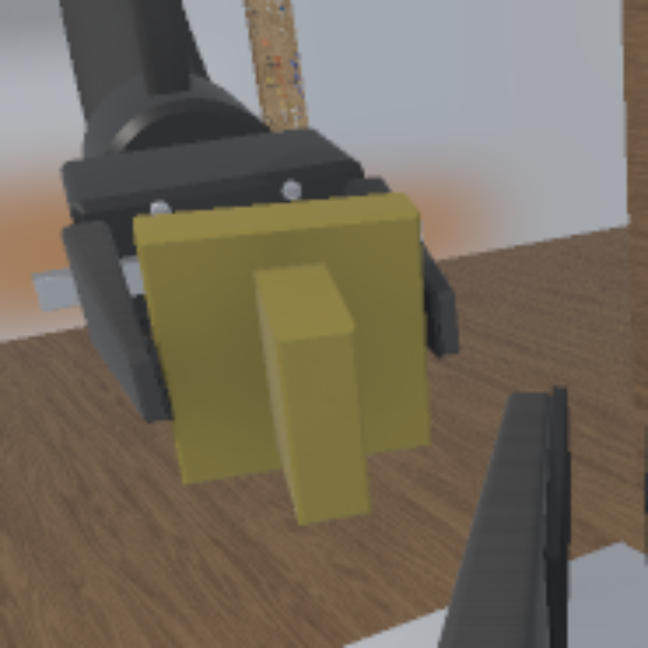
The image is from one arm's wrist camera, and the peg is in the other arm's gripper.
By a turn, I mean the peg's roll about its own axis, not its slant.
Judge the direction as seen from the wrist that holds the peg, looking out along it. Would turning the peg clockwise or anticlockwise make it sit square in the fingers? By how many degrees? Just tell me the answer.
Clockwise, 3°

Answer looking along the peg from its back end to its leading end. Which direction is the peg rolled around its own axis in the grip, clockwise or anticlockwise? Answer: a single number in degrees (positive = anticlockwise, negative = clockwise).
+3

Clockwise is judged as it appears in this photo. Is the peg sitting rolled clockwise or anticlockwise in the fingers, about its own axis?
Clockwise

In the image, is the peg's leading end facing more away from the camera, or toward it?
Toward
